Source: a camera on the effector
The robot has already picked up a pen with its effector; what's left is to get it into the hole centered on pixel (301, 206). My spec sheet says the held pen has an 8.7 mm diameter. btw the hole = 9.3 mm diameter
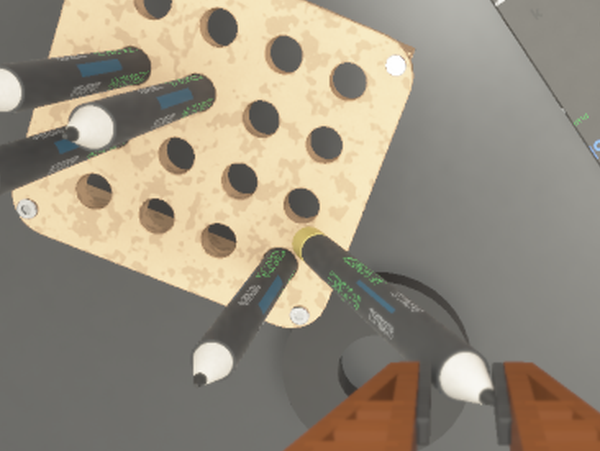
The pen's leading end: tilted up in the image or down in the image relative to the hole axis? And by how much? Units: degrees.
2 degrees down

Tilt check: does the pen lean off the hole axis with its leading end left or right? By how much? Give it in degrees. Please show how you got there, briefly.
Leading end at x=308, y=242
50 mm back along its center line: x=358, y=285
If it were straight, that would be at x=272, y=298
The difference has a component of 83.6 px right
At about 4.75 px/mm, that's 83.6 / 4.75 = 17.6 mm
Its tail end leans asin(17.6 / 50) = 21° that way, so its leading end points left
=> 21 degrees left

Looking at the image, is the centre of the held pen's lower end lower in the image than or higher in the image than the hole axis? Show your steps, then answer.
Leading end at x=308, y=242, hole at x=301, y=206
Gap along the axis ≈ 1.3 mm
Pushed straight in, it lands at x=308, y=241
Its miss has a component of 35.1 px down in the image
Scale that way ≈ 3.8 px/mm
Offset = 35.1 / 3.8 = 9.2 mm
=> Lower

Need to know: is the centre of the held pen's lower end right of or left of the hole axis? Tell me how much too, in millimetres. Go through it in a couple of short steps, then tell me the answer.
Leading end at x=308, y=242, hole at x=301, y=206
Gap along the axis ≈ 1.3 mm
Pushed straight in, it lands at x=308, y=241
Its miss has a component of 6.0 px right
Scale that way ≈ 3.87 px/mm
Offset = 6.0 / 3.87 = 1.6 mm
=> 1.6 mm right
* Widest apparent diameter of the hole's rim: 37 px
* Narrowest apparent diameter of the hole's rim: 35 px
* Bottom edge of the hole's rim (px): x=302, y=224
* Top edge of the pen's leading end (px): x=307, y=229
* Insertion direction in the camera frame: [0.01, -0.30, 0.96]
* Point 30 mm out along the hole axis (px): x=281, y=232
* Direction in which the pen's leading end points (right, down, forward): [-0.34, -0.24, 0.91]
